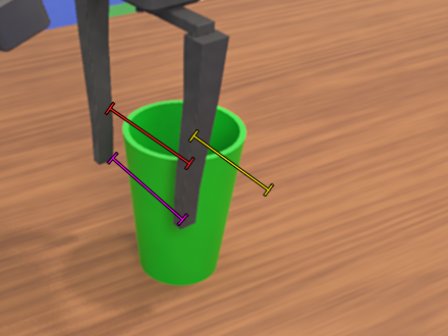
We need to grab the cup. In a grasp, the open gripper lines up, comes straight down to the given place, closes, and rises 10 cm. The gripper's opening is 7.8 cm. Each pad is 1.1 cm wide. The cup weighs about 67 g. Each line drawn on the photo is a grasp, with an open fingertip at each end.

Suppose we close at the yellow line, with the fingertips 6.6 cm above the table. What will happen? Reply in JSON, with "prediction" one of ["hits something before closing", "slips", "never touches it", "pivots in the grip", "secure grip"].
{"prediction": "slips"}
